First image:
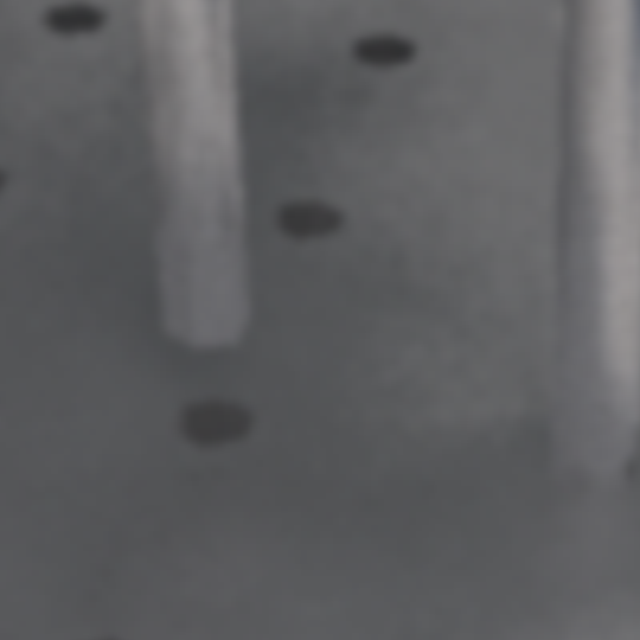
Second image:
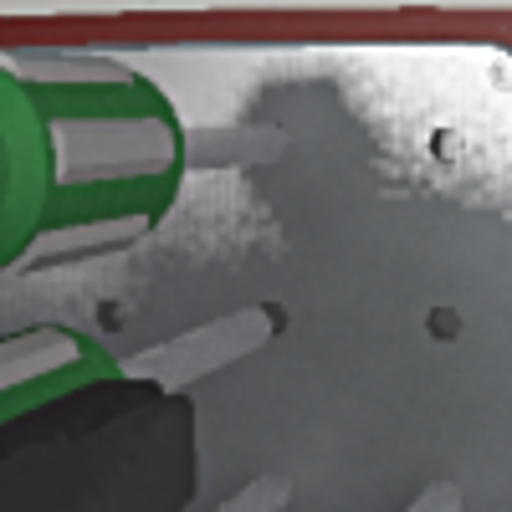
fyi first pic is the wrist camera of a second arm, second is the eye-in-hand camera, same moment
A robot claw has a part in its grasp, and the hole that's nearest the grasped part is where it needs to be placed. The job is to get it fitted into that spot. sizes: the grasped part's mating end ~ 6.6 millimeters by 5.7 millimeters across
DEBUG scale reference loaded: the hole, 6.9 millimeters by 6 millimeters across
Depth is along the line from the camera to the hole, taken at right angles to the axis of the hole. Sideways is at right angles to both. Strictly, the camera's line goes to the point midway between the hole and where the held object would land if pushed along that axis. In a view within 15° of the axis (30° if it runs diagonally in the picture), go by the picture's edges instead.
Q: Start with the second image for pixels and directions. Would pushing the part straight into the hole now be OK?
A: Yes. It's lined up and straight, so push it straight in.
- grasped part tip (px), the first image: (207, 328)
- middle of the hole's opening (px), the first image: (214, 422)
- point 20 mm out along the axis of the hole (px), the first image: (198, 199)
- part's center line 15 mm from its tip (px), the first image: (194, 154)
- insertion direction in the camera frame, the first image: [-0.02, 0.75, 0.66]
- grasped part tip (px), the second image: (255, 326)
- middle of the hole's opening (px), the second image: (271, 319)
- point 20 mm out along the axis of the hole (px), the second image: (233, 335)
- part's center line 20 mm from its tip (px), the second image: (215, 344)
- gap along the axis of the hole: 8.7 mm
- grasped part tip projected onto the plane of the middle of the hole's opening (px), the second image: (271, 319)
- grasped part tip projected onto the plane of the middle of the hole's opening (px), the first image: (214, 422)
